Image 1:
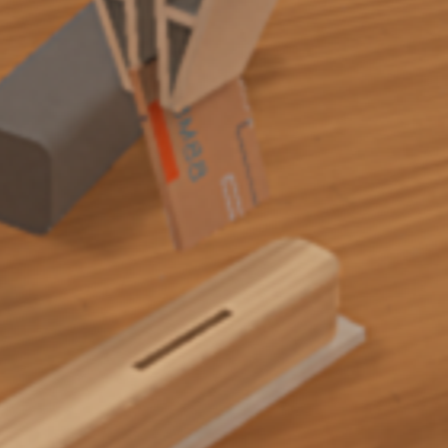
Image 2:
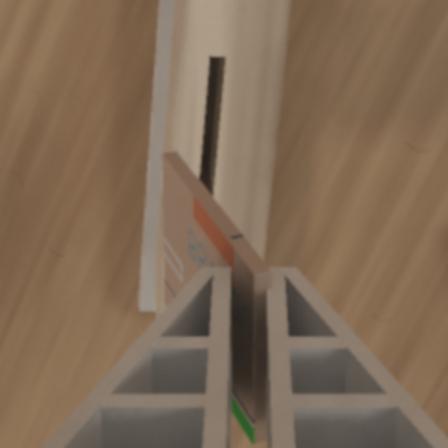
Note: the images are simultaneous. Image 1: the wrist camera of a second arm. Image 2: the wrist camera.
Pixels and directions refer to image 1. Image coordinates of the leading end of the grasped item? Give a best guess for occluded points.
[224, 223]
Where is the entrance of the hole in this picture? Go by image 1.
[183, 339]
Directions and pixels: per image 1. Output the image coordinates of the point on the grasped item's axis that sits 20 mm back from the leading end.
[196, 113]
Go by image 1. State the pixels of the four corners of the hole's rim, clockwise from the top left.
[130, 365], [224, 308], [234, 313], [140, 371]
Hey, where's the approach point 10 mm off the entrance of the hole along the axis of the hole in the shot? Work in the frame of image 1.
[183, 293]
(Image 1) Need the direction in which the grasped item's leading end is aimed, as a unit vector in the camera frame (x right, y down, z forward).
[0.29, 0.88, 0.36]
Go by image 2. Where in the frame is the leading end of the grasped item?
[170, 229]
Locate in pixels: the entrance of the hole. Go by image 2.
[211, 129]
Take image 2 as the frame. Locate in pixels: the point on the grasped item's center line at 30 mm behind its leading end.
[255, 351]
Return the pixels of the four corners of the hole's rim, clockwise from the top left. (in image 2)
[209, 55], [226, 56], [213, 200], [197, 199]
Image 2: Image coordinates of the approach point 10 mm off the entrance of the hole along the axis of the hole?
[214, 157]
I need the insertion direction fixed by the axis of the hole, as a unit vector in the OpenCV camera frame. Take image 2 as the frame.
[-0.08, -0.35, 0.93]
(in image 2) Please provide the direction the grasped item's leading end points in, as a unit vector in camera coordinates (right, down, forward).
[-0.39, -0.36, 0.85]
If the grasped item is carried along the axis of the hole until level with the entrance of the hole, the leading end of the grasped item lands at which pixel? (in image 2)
[166, 148]
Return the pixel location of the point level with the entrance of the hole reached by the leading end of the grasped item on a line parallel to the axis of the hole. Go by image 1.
[224, 346]
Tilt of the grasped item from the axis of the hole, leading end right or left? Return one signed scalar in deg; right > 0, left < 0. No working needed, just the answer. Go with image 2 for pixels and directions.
-18
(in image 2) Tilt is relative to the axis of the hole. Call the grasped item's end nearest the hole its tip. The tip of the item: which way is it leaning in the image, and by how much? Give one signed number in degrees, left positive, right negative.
18°
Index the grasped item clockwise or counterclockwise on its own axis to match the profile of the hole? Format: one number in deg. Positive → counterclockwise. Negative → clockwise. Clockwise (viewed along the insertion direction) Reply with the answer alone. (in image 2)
-5
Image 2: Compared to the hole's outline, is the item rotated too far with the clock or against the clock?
against
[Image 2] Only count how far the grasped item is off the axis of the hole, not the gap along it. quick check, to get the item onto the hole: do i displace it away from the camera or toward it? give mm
toward the camera, 2.5 mm
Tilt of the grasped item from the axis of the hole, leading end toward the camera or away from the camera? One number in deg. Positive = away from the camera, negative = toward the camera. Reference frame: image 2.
-3
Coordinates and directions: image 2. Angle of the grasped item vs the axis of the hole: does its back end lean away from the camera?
Yes
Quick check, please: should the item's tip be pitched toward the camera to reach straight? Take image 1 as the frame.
No
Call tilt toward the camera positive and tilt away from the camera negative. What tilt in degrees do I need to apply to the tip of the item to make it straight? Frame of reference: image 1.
-13°
